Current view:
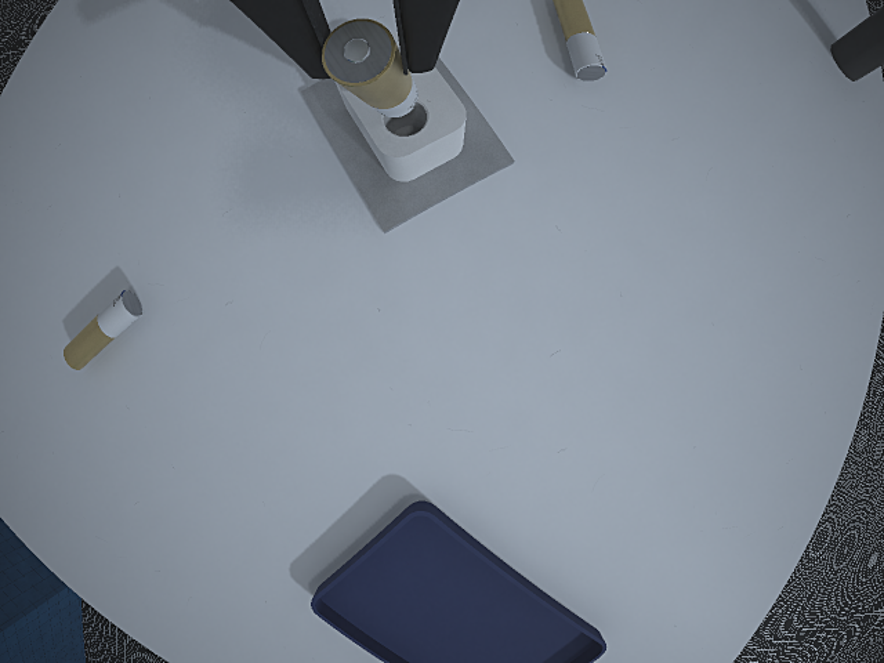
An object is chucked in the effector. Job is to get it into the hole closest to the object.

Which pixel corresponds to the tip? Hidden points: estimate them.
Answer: (394, 95)
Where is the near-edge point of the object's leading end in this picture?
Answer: (399, 117)
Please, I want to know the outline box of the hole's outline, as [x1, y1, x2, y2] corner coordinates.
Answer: [383, 98, 426, 135]
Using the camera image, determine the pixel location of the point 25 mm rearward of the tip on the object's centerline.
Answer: (384, 82)
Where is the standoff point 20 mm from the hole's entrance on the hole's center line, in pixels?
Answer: (401, 93)
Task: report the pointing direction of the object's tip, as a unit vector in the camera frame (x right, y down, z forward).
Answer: [0.03, -0.37, 0.93]
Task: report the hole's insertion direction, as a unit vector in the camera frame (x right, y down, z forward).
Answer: [0.00, 0.00, 1.00]
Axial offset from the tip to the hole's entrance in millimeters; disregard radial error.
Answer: 25.3 mm
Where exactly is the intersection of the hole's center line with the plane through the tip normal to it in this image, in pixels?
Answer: (399, 86)
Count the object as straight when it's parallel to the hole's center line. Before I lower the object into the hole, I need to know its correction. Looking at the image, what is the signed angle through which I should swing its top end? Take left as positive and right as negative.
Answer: -6°
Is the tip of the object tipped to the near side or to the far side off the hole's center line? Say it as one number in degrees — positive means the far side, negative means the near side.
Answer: 21
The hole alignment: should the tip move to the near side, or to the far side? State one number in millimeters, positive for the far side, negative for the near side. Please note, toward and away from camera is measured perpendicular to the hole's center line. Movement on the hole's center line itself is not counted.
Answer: 3.8
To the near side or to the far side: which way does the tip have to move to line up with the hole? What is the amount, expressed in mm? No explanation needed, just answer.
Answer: 3.8 mm to the far side
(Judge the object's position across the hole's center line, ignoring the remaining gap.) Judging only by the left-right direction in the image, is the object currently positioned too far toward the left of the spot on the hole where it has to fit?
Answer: Yes
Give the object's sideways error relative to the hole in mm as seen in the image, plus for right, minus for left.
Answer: -2.6 mm
